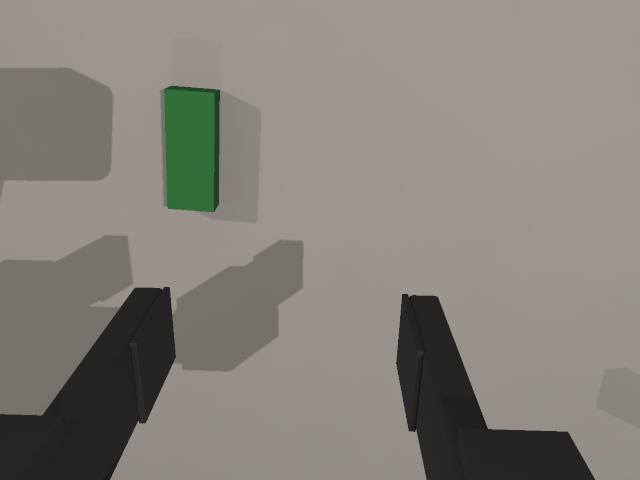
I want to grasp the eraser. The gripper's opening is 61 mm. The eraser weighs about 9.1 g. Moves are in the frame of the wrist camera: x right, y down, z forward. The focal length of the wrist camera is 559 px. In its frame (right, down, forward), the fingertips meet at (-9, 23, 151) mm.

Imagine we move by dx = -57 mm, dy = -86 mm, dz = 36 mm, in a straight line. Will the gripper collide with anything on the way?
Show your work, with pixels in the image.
Path of the gripper's tip: (285, 325) to (123, 53)
Height above the table: 108 mm to 44 mm
Nothing is in the way.
Answer: No.

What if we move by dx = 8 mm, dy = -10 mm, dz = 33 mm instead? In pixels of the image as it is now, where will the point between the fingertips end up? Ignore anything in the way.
(317, 280)

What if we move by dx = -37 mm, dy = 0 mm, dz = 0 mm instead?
(149, 325)

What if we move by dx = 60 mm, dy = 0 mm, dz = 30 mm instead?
(476, 311)

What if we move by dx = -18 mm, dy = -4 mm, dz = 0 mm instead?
(218, 311)

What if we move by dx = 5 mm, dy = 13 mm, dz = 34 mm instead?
(306, 348)

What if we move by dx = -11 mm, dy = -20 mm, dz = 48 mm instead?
(262, 250)

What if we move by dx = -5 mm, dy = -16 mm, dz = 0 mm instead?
(268, 265)
